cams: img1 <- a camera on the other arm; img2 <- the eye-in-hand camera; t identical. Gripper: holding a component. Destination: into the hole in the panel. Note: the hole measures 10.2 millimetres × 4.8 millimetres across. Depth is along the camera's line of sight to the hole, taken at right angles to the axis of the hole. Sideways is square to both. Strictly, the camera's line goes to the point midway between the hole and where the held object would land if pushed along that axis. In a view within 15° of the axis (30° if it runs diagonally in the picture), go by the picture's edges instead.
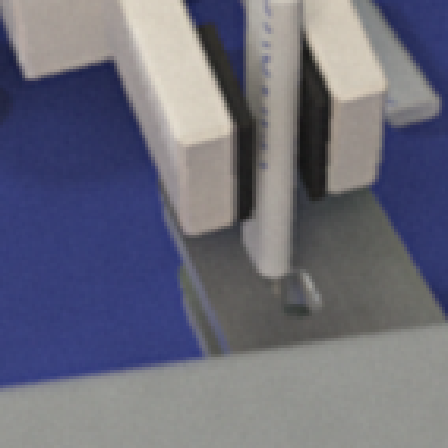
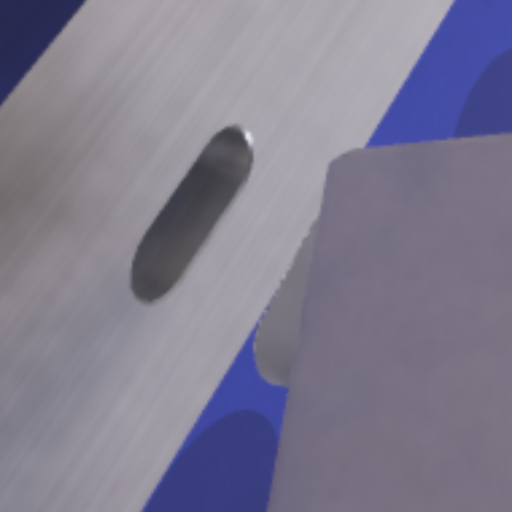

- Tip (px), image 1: (266, 256)
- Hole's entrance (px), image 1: (294, 292)
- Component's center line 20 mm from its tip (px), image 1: (270, 130)
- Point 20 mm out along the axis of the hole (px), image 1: (275, 171)
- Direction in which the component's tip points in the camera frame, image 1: [-0.10, 0.68, 0.72]
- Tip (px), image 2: (299, 287)
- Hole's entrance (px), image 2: (195, 212)
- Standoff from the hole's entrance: 6.5 mm
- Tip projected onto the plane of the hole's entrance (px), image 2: (204, 253)
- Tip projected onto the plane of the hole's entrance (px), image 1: (272, 294)
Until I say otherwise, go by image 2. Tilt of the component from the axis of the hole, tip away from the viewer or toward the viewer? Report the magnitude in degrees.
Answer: 7° away
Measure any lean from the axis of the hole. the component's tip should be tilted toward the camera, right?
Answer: yes
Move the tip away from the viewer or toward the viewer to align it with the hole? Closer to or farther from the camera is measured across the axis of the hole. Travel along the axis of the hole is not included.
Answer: Toward
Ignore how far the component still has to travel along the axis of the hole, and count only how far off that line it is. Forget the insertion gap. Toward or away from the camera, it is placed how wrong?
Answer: Too far away from the camera
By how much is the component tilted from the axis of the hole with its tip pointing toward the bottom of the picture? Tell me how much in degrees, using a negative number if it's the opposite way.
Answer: 6
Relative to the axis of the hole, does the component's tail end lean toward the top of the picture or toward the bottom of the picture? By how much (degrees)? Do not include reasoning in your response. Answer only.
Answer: 6° up
